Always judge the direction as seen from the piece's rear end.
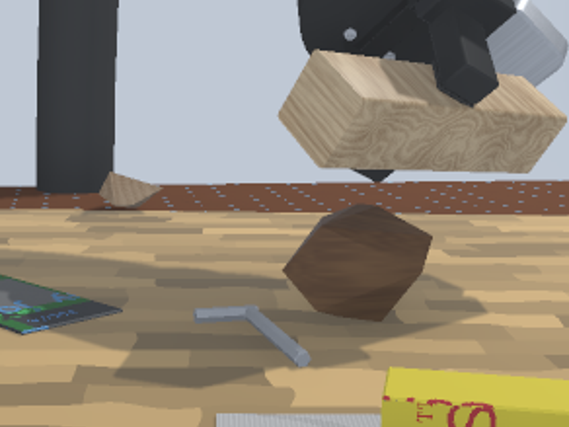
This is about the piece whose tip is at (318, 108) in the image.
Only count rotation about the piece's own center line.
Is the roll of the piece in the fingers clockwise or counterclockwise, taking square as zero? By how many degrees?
Clockwise, 16 degrees
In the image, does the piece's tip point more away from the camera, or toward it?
Toward
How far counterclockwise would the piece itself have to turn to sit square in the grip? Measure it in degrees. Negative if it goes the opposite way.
+16
